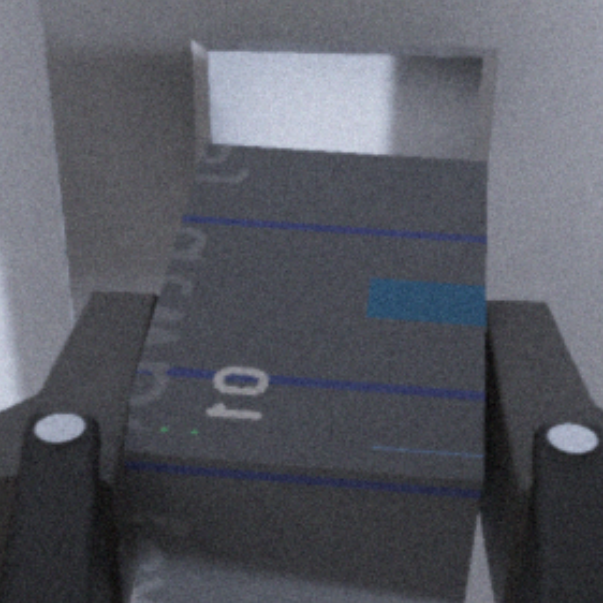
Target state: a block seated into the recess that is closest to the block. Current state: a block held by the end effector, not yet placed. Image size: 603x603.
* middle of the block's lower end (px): (342, 261)
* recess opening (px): (341, 186)
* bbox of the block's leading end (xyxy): [205, 142, 487, 365]
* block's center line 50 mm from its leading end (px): (300, 556)
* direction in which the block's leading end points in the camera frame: [0.10, -0.70, 0.71]
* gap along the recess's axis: 23 mm
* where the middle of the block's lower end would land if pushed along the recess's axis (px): (341, 192)

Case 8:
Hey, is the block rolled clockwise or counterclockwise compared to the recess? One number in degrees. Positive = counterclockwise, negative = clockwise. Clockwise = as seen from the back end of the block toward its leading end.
0

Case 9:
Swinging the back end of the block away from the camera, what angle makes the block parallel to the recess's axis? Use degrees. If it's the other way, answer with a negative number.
-12

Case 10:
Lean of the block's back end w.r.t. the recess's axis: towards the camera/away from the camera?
away

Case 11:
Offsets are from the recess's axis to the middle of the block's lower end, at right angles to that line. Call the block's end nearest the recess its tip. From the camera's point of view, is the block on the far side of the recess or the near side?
The far side

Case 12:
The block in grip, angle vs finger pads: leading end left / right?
right

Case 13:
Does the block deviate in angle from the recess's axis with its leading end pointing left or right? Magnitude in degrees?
right, 6 deg

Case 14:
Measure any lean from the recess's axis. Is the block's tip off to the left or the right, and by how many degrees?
The right, 6°
